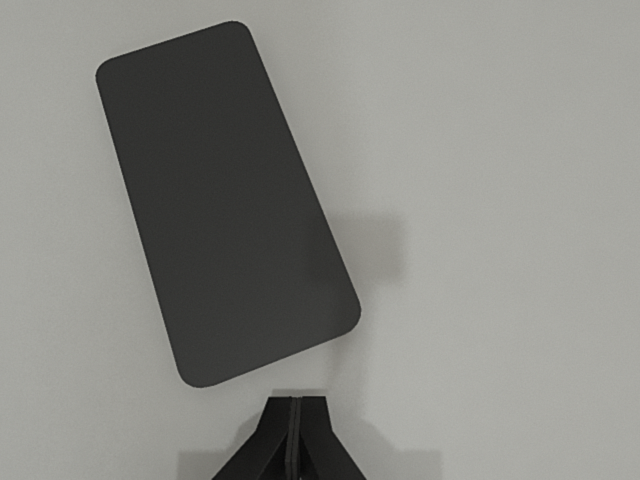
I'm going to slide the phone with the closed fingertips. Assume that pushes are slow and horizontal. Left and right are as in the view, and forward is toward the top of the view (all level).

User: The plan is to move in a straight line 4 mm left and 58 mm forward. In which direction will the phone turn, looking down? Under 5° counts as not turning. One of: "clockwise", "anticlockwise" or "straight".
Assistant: anticlockwise
